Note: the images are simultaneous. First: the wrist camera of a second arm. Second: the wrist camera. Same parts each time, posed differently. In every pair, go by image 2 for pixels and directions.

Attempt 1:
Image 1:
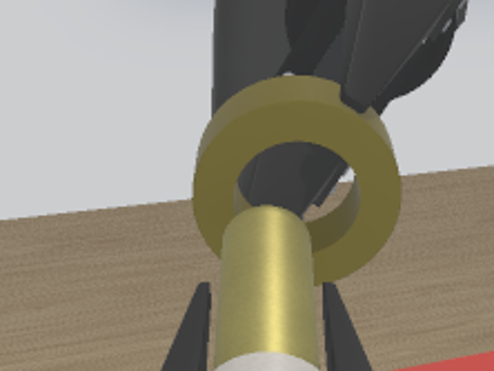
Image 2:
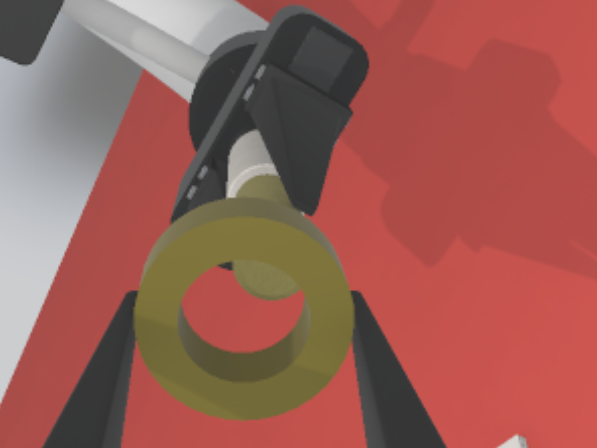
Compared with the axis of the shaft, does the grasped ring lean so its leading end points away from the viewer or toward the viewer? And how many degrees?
1° toward
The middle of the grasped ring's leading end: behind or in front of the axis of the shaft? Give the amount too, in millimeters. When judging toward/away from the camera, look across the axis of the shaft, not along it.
3.0 mm behind
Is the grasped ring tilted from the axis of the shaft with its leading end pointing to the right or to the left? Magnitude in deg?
1° left
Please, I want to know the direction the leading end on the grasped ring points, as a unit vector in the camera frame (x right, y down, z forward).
[0.00, -0.35, 0.94]

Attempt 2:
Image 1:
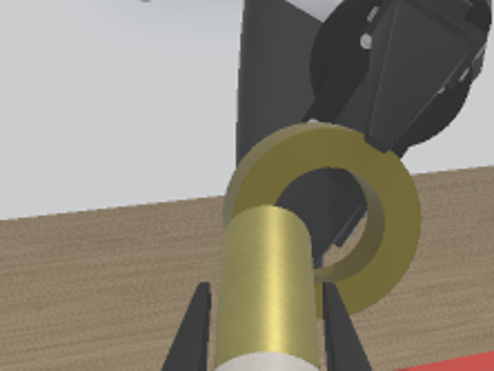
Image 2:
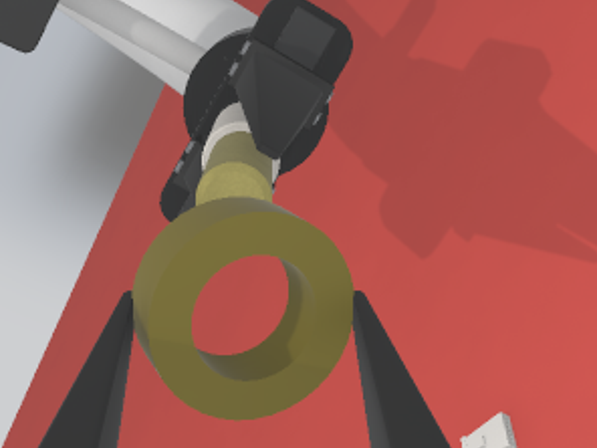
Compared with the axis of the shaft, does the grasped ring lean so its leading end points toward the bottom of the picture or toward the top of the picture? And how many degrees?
0°
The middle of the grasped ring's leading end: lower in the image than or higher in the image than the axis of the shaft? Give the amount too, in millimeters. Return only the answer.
16.0 mm lower
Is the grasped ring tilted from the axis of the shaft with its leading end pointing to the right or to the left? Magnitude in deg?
21° left
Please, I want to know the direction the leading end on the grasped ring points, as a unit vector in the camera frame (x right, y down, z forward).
[-0.31, -0.29, 0.91]

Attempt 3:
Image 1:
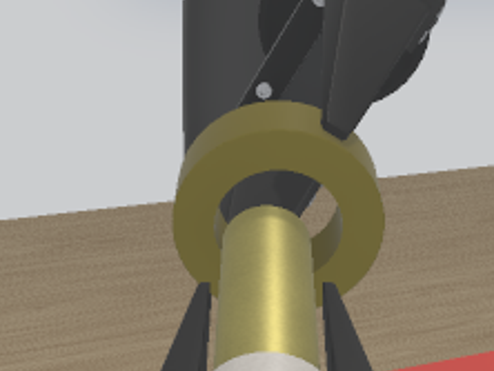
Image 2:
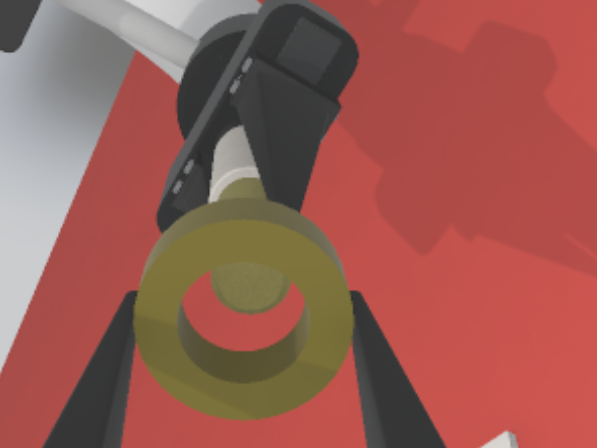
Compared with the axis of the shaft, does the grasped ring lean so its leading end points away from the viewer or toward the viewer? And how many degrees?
0°
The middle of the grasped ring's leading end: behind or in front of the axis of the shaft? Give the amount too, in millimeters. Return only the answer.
1.8 mm behind
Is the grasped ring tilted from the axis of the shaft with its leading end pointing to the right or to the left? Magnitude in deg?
0°
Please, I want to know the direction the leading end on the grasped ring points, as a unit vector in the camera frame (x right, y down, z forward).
[0.02, -0.38, 0.93]
